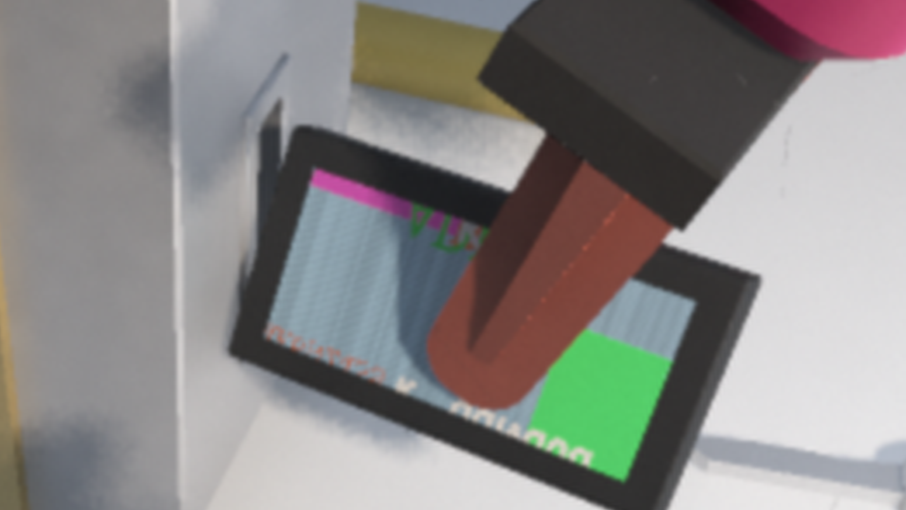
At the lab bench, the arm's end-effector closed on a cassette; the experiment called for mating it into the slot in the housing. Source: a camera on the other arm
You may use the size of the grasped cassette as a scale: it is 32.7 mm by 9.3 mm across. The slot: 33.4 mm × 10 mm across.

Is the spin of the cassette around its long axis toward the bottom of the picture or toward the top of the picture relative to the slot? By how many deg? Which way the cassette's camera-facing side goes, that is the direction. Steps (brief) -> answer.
Across its tip, its midline runs from (239, 353) to (307, 124)
Matched to the slot, that would run from (268, 336) to (277, 137)
So it's rolled about 29° toward the top of the picture
Answer: up, 29°
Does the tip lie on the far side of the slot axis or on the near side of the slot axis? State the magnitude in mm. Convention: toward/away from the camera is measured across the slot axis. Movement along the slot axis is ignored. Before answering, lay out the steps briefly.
Tip at (272, 242), slot at (267, 216)
Gap along the axis ≈ 2.8 mm
Pushed straight in, it lands at (253, 238)
Its miss has a component of 9.3 px to the near side
Scale that way ≈ 1.85 px/mm
Offset = 9.3 / 1.85 = 5.0 mm
Answer: near side, 5.0 mm
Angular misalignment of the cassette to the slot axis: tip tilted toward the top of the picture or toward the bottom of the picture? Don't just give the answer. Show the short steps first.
Tip at (272, 242)
50 mm back along its center line: (608, 367)
If it were straight, that would be at (634, 315)
The difference has a component of 54.4 px toward the bottom of the picture
At about 7.93 px/mm, that's 54.4 / 7.93 = 6.9 mm
Its tail end leans asin(6.9 / 50) = 8° that way, so its tip points toward the top of the picture
Answer: up
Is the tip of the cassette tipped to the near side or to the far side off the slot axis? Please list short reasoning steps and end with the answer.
If it were straight, the cassette would be seen about 75° from end-on
It's seen about 66° from end-on
Its tail end leans 75 - 66 = 9° to the near side, so its tip points to the far side
Answer: far side
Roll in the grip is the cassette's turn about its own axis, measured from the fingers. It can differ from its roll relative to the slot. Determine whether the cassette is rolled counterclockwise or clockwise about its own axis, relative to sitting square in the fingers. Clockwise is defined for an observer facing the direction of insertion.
clockwise
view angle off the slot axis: 75°
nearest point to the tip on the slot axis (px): (286, 220)
